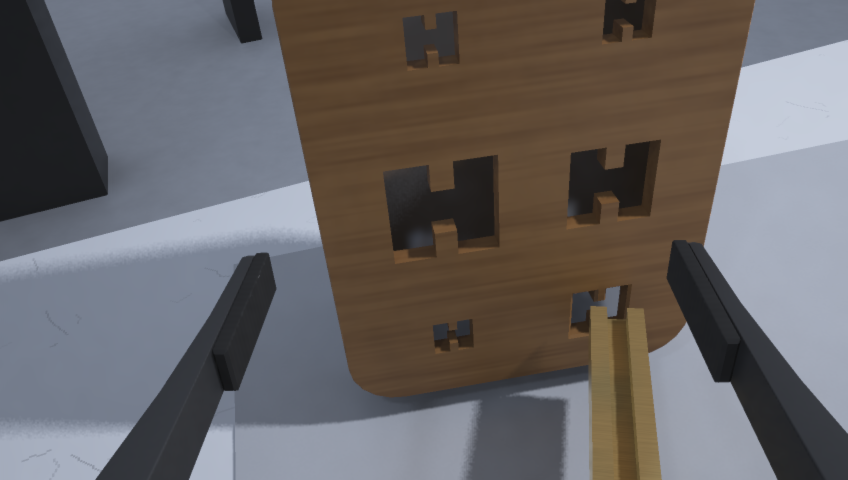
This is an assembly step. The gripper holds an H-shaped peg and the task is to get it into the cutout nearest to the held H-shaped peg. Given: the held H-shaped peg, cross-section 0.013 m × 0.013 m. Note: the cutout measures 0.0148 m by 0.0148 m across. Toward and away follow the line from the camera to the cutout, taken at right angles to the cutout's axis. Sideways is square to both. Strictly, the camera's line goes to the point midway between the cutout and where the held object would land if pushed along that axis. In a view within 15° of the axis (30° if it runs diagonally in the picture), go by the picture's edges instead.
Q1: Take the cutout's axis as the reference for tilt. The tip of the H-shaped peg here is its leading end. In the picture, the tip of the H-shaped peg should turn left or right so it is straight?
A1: left
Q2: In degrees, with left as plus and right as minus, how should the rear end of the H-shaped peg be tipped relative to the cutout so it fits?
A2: -17°
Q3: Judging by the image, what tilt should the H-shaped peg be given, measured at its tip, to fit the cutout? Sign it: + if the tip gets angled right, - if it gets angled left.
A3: -17°
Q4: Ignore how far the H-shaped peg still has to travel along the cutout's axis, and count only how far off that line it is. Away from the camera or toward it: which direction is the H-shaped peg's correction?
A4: Toward the camera.
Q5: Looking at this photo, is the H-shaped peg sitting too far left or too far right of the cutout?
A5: It's sitting too far right.
